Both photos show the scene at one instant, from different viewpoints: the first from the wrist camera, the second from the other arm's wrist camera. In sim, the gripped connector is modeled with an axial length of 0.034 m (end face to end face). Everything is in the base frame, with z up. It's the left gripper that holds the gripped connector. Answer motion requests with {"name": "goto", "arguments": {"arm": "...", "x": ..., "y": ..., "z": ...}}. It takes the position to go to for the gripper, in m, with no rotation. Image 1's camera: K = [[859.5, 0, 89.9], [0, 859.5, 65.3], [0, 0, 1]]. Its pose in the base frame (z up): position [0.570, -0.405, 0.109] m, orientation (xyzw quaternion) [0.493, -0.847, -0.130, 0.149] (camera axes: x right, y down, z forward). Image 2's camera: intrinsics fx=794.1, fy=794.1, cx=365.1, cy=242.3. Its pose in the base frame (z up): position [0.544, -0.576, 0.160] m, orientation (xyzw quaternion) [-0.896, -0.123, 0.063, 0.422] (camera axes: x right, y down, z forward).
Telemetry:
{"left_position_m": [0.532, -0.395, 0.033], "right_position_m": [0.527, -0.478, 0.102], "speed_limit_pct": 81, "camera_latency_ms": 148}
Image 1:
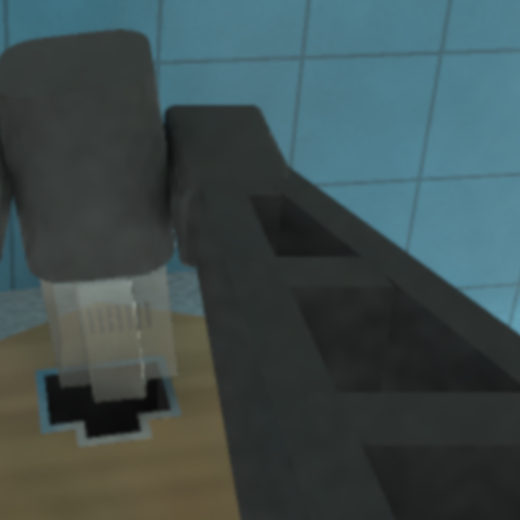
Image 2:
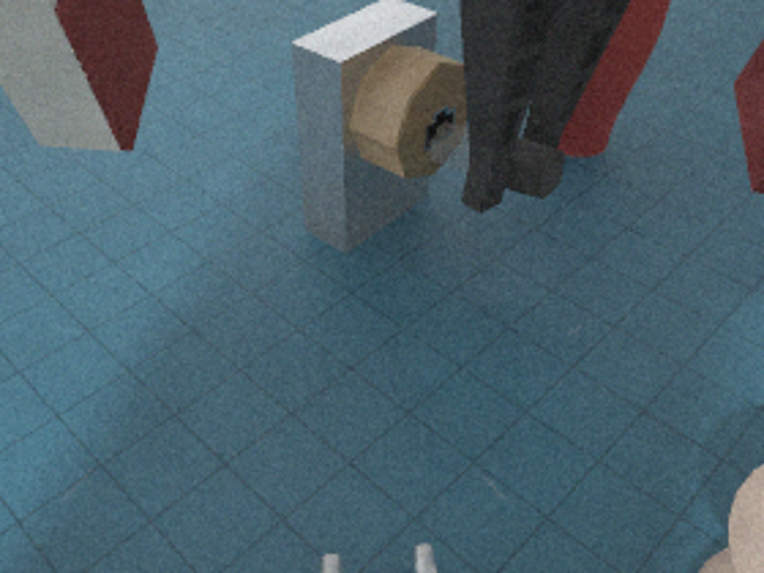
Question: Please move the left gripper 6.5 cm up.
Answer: {"name": "goto", "arguments": {"arm": "left", "x": 0.532, "y": -0.395, "z": 0.098}}

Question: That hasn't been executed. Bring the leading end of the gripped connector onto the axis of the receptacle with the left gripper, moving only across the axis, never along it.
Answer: {"name": "goto", "arguments": {"arm": "left", "x": 0.533, "y": -0.393, "z": 0.036}}
